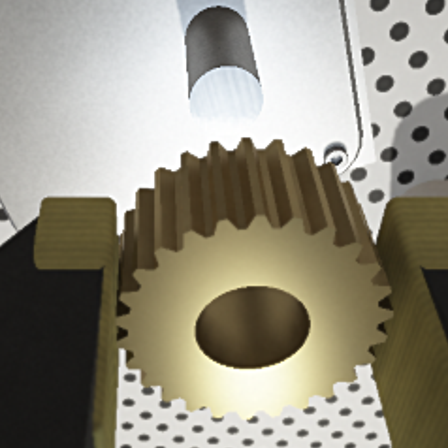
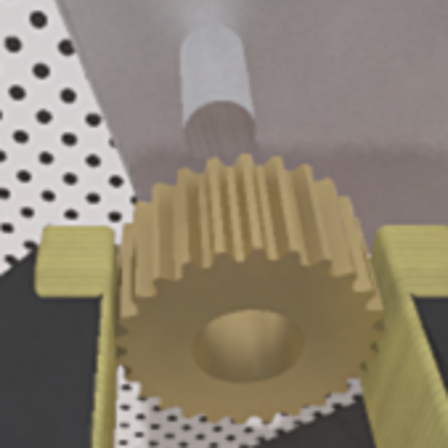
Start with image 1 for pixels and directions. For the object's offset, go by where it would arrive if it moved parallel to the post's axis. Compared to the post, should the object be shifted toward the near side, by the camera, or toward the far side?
Toward the near side, 2.9 mm.

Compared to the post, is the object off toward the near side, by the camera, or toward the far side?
Toward the far side, 2.9 mm.

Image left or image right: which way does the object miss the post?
Image left

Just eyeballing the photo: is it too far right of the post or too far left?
It's too far left.

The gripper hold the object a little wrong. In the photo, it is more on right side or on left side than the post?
Left side
